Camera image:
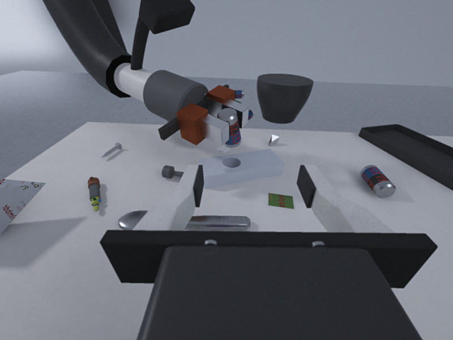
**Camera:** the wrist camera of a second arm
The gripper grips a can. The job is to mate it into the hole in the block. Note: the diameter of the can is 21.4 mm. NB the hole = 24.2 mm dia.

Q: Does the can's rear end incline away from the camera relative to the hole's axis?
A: No

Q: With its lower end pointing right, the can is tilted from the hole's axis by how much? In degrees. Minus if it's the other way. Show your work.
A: Lower end at (233, 142)
30 mm back along its center line: (228, 123)
If it were straight, that would be at (234, 119)
The difference has a component of 5.3 px left
At about 0.89 px/mm, that's 5.3 / 0.89 = 6.0 mm
Its rear end leans asin(6.0 / 30) = 12° that way, so its lower end points right
Final answer: 12
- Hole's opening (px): (231, 162)
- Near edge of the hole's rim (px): (231, 167)
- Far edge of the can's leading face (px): (232, 137)
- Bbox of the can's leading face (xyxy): [226, 137, 240, 147]
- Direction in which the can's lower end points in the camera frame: [0.19, 0.61, 0.77]
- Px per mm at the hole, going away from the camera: 0.4
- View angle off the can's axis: 46°
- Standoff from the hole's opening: 29.3 mm
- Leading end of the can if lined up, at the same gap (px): (232, 142)
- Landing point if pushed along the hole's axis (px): (232, 162)
